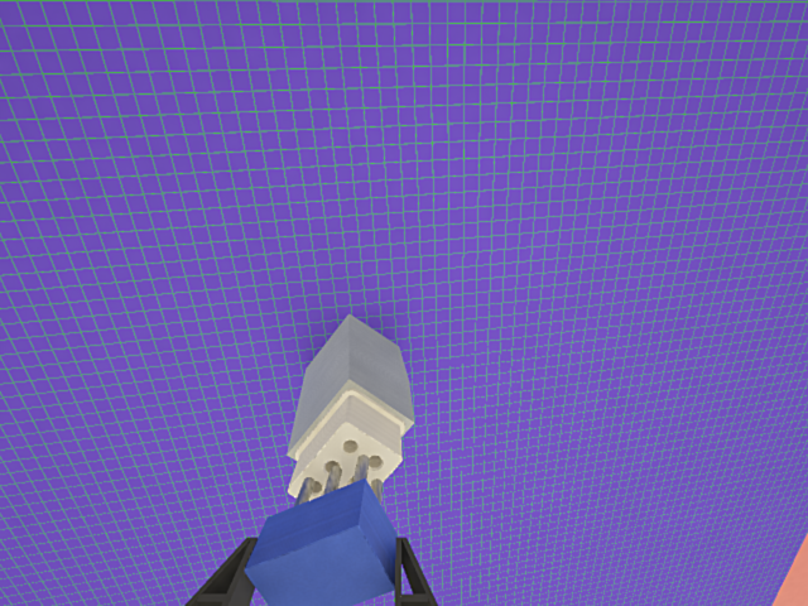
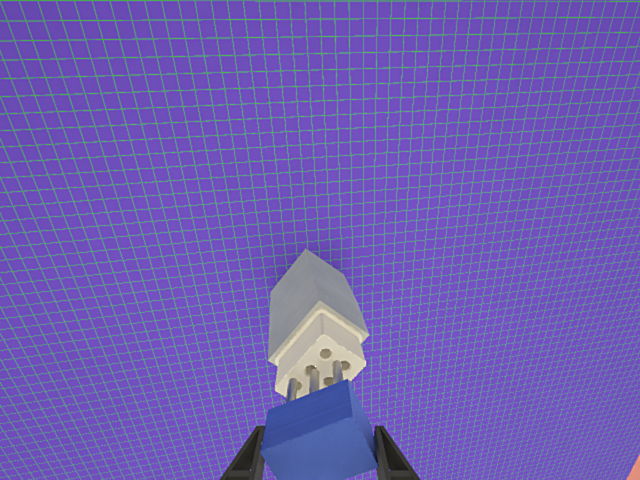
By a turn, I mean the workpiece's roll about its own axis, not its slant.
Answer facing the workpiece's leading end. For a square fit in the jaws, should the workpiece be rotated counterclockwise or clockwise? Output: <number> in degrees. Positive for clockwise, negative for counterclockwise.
-25
